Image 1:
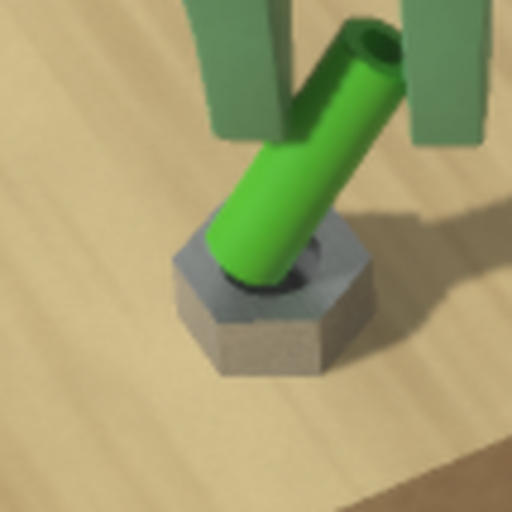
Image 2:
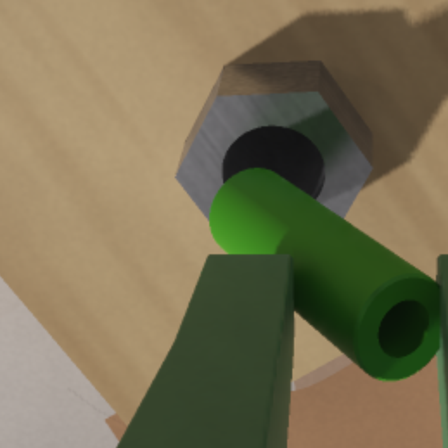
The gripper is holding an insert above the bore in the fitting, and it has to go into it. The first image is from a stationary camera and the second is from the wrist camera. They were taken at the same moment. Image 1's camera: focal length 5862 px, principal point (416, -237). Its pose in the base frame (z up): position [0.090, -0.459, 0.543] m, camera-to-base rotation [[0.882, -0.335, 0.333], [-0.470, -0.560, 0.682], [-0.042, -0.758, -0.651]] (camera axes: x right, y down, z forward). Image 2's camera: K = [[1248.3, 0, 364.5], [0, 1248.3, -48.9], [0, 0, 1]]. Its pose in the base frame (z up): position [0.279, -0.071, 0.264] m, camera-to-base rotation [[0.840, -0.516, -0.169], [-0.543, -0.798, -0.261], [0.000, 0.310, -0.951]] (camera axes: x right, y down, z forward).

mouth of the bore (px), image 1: (271, 258)
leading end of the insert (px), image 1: (246, 252)
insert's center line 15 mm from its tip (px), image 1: (323, 137)
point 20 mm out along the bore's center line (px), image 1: (258, 99)
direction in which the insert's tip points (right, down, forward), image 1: [-0.47, 0.72, 0.51]
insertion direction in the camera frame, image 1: [0.04, 0.76, 0.65]
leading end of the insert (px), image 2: (251, 212)
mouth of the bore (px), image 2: (273, 172)
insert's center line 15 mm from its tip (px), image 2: (329, 271)
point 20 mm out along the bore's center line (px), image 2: (255, 296)
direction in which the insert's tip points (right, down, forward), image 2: [-0.50, -0.14, 0.85]
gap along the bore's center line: 3 mm
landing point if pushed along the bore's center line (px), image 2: (254, 194)
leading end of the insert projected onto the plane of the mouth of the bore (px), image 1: (248, 276)
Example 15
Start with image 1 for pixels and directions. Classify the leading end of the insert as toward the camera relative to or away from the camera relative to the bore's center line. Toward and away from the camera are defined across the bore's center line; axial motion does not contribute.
toward
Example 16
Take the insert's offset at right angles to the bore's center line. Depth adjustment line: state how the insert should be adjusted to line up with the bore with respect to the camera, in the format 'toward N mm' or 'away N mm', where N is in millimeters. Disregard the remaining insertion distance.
away 2 mm
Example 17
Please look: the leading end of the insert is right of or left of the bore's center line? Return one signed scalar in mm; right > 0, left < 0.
-2
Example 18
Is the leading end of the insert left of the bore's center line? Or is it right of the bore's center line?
left
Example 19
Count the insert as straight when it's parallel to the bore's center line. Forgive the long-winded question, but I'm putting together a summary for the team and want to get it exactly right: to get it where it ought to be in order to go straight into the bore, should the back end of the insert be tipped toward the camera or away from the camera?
Toward
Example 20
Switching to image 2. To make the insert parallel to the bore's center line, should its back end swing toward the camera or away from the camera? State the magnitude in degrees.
14° away
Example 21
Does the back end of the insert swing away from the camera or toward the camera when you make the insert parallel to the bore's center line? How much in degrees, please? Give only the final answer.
14° away
